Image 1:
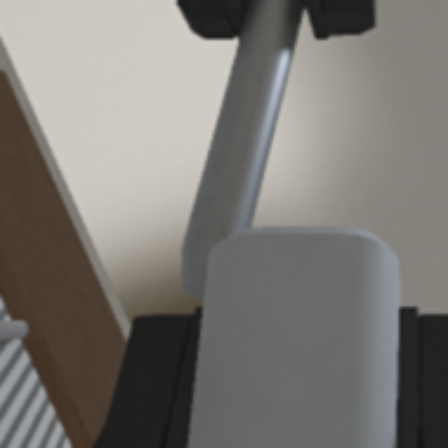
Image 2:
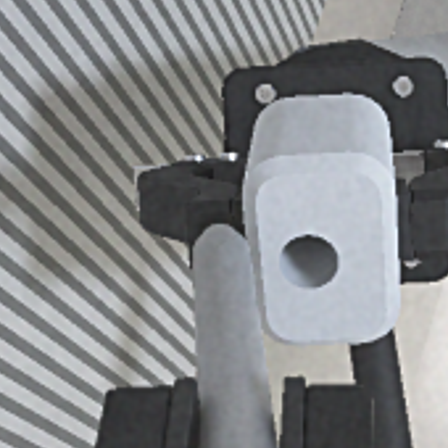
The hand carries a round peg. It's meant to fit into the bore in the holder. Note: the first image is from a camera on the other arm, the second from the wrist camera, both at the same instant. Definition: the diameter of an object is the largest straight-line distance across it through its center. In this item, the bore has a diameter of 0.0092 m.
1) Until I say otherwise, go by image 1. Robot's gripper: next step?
Tilt the round peg's back end 7 deg to the left, pivoting on its leading end. Shift the round peg 12.1 mm to the right and 6.9 mm toward the viewer. Then slide it straight in.

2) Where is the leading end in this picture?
(202, 291)

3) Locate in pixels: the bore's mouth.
(295, 279)

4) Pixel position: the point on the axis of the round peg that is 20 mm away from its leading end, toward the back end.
(234, 168)

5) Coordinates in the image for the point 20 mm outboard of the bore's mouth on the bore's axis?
(304, 152)

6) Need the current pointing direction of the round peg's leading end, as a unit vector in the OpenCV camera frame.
[-0.13, 0.86, -0.49]

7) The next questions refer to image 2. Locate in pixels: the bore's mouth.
(309, 262)

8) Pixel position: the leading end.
(219, 240)

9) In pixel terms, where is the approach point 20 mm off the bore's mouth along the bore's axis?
(305, 326)

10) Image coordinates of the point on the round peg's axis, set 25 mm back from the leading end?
(227, 319)

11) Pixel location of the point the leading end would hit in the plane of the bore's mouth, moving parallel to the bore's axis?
(220, 239)

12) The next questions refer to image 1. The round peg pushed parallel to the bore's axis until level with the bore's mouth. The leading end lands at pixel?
(202, 295)
